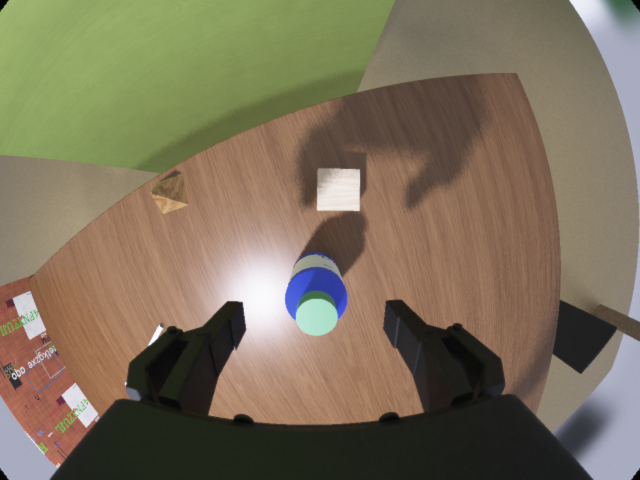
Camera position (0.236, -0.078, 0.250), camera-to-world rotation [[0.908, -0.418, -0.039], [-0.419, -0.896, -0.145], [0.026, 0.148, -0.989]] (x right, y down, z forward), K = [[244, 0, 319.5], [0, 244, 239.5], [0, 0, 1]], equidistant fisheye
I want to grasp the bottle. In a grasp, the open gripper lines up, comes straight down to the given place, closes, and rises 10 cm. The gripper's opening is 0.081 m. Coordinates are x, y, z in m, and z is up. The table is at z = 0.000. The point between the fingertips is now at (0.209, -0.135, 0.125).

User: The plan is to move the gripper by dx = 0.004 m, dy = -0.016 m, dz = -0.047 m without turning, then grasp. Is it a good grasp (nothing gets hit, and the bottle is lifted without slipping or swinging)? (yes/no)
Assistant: yes
